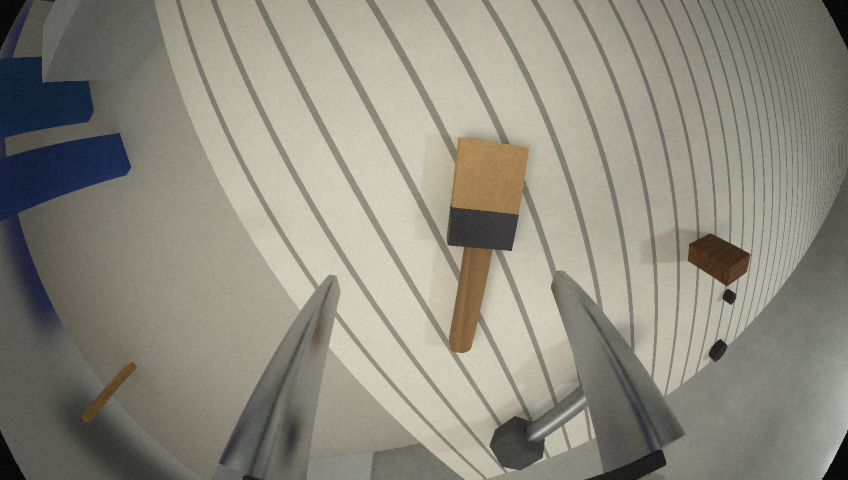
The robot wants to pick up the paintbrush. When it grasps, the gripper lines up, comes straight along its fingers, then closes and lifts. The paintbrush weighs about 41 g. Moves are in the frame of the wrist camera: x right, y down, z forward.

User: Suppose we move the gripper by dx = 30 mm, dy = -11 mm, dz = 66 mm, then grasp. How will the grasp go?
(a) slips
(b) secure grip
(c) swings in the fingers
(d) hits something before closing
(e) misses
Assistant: e
